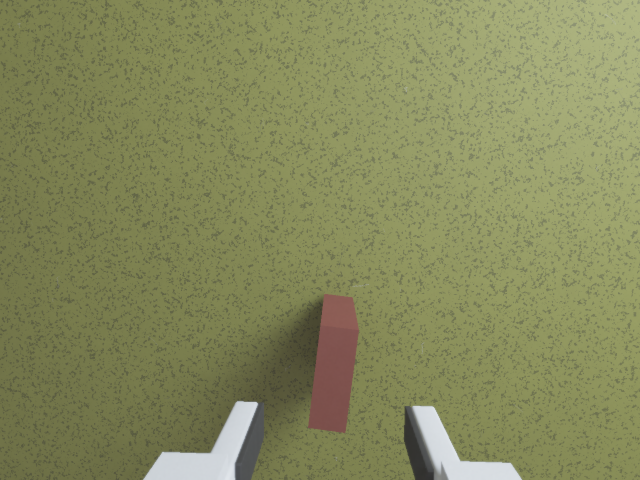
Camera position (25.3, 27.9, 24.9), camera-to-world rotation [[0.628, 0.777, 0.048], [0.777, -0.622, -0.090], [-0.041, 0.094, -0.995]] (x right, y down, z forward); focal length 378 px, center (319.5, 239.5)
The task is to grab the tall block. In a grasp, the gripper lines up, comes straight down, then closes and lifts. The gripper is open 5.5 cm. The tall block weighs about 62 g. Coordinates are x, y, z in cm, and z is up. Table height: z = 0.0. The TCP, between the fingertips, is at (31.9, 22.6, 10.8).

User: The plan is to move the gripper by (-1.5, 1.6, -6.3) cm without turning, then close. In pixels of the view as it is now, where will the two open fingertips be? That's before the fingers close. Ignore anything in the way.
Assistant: (291, 318) and (390, 319)

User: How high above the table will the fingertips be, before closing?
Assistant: 4.4 cm

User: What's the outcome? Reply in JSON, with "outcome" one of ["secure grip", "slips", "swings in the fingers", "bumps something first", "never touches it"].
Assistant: {"outcome": "secure grip"}
